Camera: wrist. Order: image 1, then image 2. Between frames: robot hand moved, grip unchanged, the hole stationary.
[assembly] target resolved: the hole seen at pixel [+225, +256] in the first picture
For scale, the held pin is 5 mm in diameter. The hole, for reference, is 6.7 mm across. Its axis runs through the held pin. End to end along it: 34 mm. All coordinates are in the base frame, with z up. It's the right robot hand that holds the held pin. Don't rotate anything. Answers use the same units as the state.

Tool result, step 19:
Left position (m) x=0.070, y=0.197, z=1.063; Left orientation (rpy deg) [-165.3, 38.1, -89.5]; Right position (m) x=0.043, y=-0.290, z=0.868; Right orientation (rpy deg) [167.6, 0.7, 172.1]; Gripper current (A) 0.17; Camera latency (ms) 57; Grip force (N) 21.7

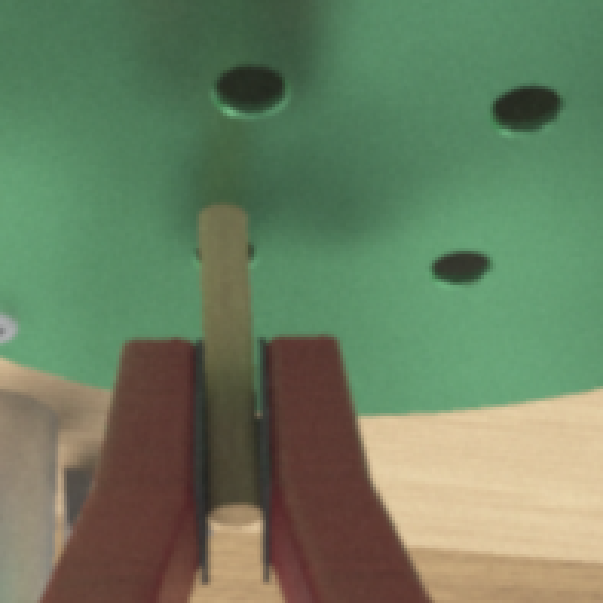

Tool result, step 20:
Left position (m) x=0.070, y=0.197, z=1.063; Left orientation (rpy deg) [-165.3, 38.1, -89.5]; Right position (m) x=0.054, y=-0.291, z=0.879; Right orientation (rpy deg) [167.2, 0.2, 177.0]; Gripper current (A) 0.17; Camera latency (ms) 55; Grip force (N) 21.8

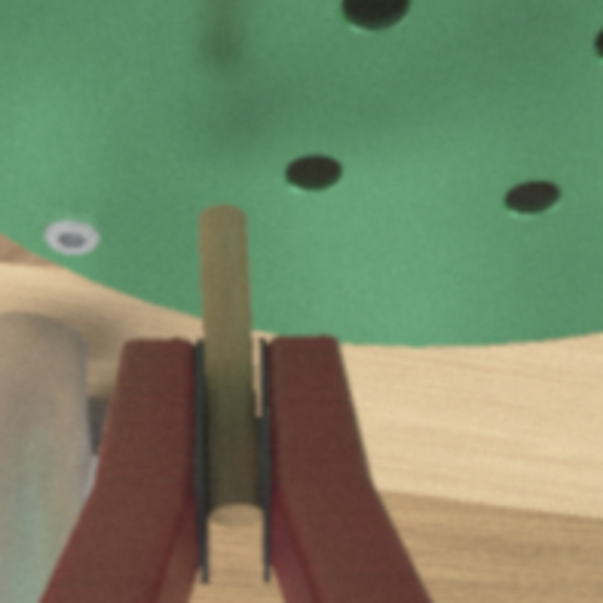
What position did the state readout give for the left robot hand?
x=0.070, y=0.197, z=1.063
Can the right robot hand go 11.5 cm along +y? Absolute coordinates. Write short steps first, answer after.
Now at x=0.054, y=-0.291, z=0.879
Move by x=0.000, y=0.115, z=0.000
x: 0.054 + 0.000 = 0.054
y: -0.291 + 0.115 = -0.176
z: 0.879 + 0.000 = 0.879
Answer: x=0.054, y=-0.176, z=0.879
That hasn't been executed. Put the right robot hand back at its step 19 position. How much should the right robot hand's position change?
x=-0.011, y=0.001, z=-0.011
